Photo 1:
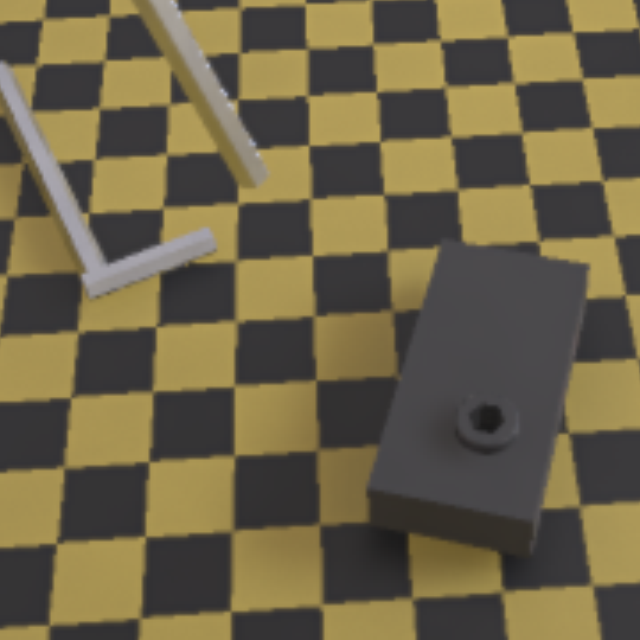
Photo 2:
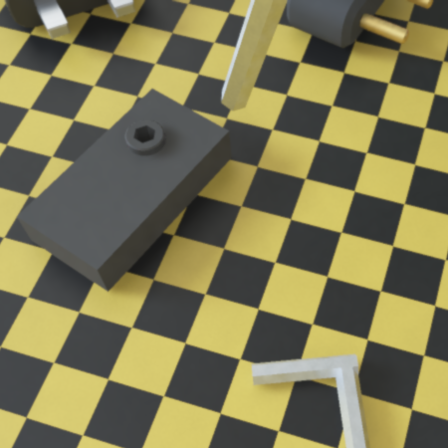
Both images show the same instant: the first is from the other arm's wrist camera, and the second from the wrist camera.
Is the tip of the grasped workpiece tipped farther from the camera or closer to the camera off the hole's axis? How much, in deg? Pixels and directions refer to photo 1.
Closer, 5 deg
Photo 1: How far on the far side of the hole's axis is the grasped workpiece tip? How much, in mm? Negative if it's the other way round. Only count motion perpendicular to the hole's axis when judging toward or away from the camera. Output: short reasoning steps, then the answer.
Photo 1: tip at [254, 178], hole at [486, 418]
Photo 2: tip at [233, 99], hole at [144, 134]
Let g be the gap along the axis, d the offset away from photo 1's camera, and s the offset to the right in photo 1
s ≈ -35.1 mm
In photo 1 it looks 36.0 mm out along the axis: 0.56 g + 0.83 d + 0.1 s = 36.0
In photo 2 it looks 2.7 mm out along the axis: 0.67 g - 0.61 d + 0.41 s = 2.7
Solving: g = 42.6 mm, d = 18.8 mm
Final answer: +18.8
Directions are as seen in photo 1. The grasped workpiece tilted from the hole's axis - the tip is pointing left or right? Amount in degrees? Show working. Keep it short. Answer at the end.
Tip at [254, 178]
30 mm back along its center line: [173, 36]
If it were straight, that would be at [234, 37]
The difference has a component of 62.9 px left
At about 7.0 px/mm, that's 62.9 / 7.0 = 9.0 mm
Its top leans asin(9.0 / 30) = 17° that way, so its tip points right
Final answer: Right, 17 deg
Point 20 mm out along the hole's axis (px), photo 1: [488, 347]
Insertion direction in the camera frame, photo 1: [0.02, 0.69, 0.73]
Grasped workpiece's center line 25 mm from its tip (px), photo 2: [263, 15]
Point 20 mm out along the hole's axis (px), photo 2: [129, 79]
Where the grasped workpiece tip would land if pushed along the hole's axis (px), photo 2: [243, 220]
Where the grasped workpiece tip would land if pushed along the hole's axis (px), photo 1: [277, 342]
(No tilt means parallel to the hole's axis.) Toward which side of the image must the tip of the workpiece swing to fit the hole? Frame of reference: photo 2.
Right
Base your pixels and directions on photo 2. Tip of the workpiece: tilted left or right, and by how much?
Left by 13°
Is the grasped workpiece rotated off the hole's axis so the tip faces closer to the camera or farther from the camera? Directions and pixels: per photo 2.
Farther
